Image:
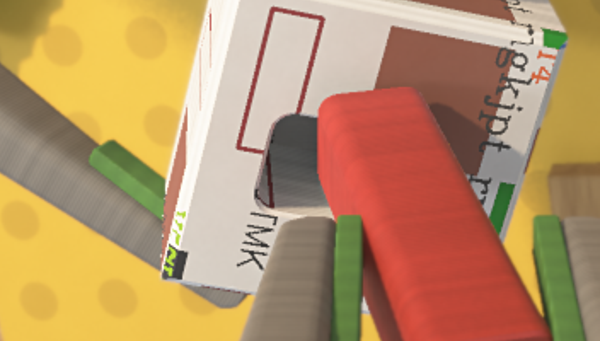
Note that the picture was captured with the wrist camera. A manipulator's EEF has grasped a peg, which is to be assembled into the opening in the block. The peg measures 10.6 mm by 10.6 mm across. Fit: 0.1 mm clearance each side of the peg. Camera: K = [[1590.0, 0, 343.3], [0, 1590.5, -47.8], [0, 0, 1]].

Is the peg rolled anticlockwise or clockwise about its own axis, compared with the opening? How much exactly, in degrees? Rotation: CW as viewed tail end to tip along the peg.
Anticlockwise, 15°
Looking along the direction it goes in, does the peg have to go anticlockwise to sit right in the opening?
No
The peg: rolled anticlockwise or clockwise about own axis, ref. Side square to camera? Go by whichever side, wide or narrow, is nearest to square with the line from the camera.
Clockwise
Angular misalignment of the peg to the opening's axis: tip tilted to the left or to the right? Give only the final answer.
Left
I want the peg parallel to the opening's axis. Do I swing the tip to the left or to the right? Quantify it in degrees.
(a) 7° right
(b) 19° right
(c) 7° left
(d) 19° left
a
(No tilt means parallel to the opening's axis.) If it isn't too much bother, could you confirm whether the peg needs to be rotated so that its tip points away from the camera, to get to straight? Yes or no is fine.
Yes
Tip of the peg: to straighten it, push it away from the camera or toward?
Away
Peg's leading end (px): (370, 136)
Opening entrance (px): (319, 170)
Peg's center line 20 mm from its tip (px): (421, 248)
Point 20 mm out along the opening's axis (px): (334, 279)
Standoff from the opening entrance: 1.4 mm
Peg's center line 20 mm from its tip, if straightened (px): (393, 243)
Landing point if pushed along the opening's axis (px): (369, 130)
